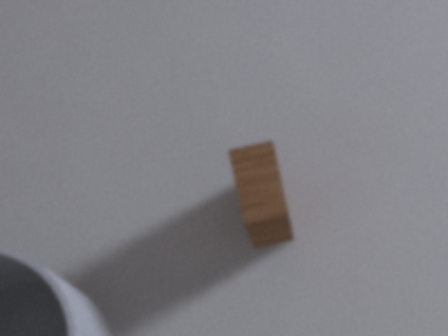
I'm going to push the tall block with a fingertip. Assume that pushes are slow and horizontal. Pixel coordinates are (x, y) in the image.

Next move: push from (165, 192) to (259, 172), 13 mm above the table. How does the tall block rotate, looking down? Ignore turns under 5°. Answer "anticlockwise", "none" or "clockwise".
clockwise
